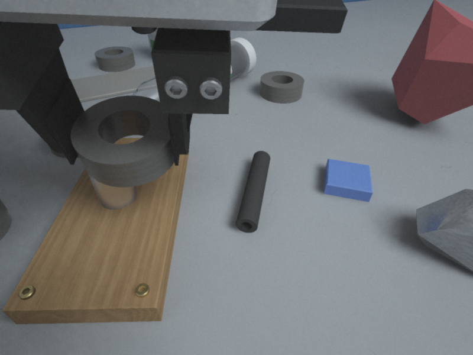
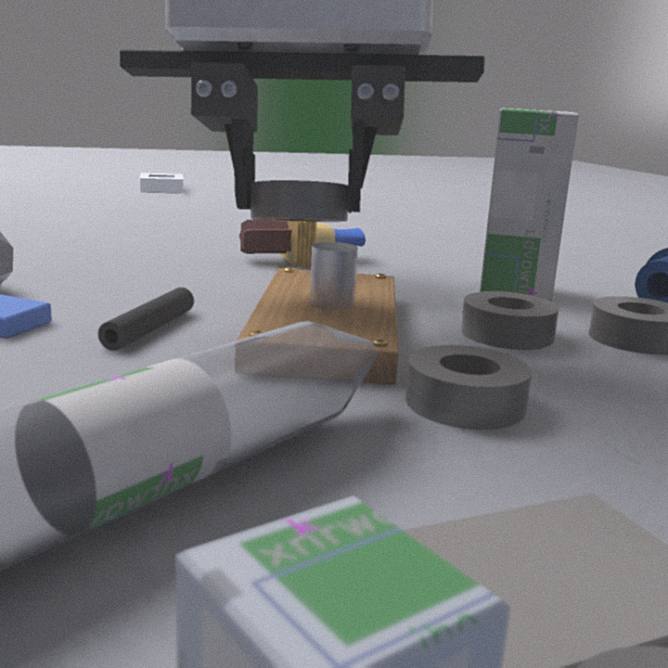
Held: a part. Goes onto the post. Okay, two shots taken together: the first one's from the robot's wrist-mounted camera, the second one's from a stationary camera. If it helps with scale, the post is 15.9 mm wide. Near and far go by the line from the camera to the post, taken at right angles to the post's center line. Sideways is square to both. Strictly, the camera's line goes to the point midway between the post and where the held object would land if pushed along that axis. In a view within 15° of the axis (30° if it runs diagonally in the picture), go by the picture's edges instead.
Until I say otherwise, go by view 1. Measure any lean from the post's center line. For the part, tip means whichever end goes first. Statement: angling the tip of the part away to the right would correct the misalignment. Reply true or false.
false
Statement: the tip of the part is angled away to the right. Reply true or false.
true
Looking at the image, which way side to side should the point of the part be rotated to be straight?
Left
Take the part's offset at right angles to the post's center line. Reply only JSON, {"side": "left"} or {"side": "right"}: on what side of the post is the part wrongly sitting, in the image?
{"side": "right"}
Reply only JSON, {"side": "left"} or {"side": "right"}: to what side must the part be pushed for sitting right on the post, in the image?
{"side": "left"}
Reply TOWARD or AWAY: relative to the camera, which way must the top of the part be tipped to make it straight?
AWAY
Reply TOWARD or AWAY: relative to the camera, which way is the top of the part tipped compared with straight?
TOWARD
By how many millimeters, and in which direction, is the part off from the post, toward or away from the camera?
9.8 mm toward the camera
